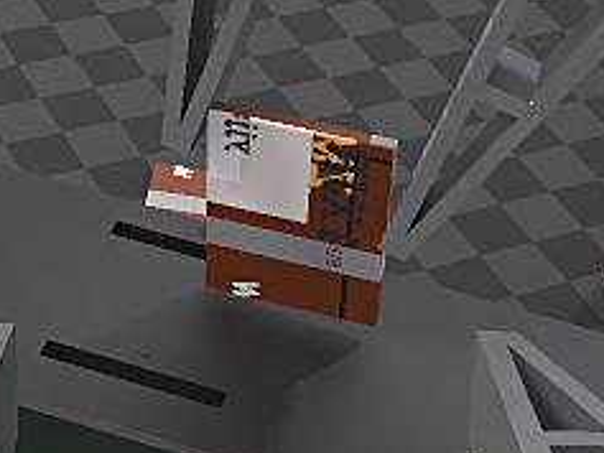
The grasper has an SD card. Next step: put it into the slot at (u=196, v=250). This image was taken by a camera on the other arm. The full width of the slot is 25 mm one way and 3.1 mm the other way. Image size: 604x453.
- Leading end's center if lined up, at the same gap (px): (197, 240)
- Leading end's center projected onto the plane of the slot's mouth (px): (289, 312)
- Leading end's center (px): (291, 302)
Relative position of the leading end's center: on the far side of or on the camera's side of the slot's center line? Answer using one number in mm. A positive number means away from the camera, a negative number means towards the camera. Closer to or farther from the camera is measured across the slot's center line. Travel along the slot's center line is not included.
-10.2
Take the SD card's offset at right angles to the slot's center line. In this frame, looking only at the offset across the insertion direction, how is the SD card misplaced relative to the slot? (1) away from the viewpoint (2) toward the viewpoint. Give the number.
2
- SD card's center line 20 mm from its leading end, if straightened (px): (310, 189)
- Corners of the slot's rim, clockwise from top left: (117, 220), (283, 267), (277, 281), (109, 233)
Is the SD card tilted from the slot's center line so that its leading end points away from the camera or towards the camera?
Away
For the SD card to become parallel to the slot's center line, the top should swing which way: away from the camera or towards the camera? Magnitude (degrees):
4° away
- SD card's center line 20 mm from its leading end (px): (298, 195)
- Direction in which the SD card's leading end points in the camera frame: [-0.02, 0.72, 0.69]
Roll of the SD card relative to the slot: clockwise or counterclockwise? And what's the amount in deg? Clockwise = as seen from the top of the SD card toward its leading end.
0°
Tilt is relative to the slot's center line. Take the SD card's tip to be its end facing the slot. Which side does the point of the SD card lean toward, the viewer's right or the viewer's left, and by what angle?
The viewer's right, 4°
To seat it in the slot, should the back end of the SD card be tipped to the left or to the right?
right
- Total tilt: 6°
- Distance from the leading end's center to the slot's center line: 17.5 mm
